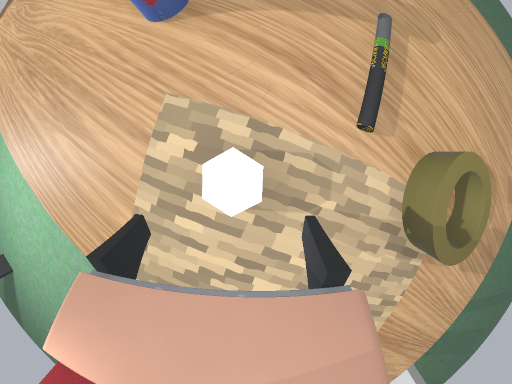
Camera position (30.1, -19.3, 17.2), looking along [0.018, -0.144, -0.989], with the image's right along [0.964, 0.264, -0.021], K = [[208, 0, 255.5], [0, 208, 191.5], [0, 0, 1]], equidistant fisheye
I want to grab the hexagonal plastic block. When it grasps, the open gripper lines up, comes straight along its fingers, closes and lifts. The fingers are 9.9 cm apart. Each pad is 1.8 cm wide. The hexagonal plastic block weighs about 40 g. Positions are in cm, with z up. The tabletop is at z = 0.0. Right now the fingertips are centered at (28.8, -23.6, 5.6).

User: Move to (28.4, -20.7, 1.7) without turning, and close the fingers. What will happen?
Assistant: It's held firmly, and lifts cleanly.

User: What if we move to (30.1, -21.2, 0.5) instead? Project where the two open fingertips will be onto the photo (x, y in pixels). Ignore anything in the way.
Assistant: (194, 184) and (313, 183)

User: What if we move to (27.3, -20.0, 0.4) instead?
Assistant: (168, 162) and (285, 159)
